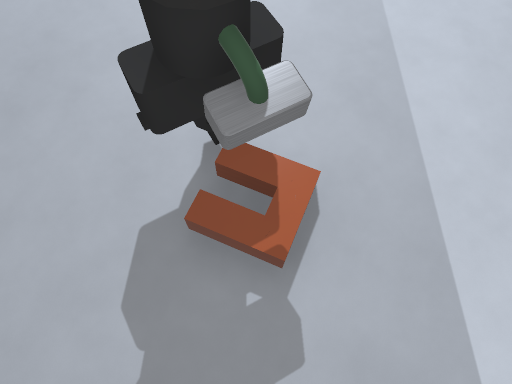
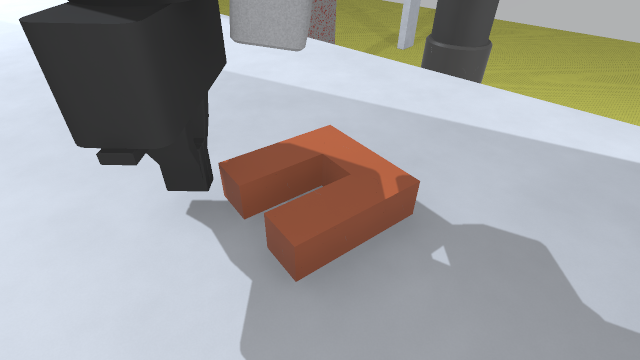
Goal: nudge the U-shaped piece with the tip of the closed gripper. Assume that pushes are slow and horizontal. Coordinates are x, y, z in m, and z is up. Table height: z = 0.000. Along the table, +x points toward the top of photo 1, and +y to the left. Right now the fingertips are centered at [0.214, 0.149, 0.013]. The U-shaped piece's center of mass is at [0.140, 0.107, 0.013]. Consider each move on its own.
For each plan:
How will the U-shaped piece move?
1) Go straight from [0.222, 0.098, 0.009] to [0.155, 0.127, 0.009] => It slides, and turns counterclockwise by about 30° (seen from above).
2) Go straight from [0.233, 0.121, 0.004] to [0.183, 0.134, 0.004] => It slides, and turns counterclockwise by about 20° (seen from above).
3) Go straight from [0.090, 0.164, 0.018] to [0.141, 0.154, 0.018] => It slides, and turns clockwise by about 30° (seen from above).
